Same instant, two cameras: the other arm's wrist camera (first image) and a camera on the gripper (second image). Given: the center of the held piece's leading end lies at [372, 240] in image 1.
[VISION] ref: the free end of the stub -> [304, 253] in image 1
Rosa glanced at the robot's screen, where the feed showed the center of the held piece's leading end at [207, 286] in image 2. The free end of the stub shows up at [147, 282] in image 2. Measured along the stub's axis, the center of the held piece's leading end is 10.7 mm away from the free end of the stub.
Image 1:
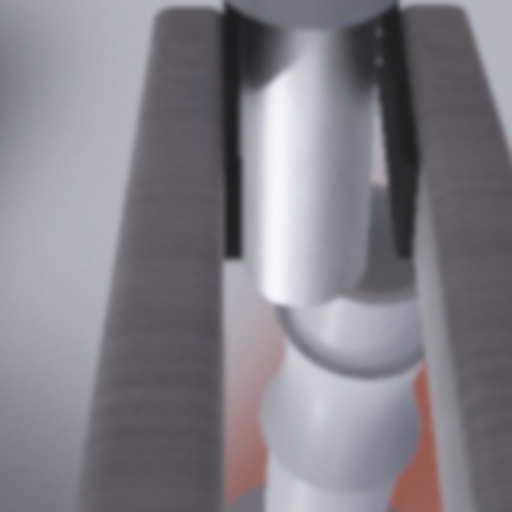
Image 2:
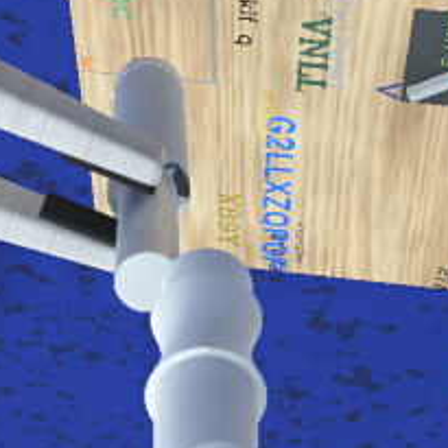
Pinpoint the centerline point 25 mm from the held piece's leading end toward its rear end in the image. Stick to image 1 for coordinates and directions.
[350, 361]
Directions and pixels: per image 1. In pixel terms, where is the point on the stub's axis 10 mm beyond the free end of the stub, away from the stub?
[303, 305]
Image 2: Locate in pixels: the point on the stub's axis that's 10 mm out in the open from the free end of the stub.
[147, 305]
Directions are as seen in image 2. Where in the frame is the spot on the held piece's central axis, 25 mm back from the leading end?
[206, 356]
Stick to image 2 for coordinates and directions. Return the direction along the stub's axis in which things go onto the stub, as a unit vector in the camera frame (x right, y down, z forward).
[-0.03, -0.53, 0.85]
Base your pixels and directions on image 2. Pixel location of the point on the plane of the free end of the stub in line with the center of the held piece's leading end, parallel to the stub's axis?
[205, 263]
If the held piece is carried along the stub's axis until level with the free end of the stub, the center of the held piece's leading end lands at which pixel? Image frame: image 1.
[375, 184]
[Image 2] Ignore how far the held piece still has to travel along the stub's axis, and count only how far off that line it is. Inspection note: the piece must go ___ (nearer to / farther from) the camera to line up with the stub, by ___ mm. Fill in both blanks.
Farther from, 4.2 mm
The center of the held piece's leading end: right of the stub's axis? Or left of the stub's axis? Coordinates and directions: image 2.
Right
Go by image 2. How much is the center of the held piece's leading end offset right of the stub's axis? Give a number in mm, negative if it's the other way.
12.4
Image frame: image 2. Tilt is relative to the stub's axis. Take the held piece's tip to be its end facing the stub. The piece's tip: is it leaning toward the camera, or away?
toward
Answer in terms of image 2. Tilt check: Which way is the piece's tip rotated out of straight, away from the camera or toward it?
The tip is rotated 4° toward the camera.
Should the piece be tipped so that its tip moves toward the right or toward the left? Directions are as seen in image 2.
Its tip should move toward the left.
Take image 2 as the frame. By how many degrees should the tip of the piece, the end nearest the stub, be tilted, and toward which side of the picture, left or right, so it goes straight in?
3° to the left
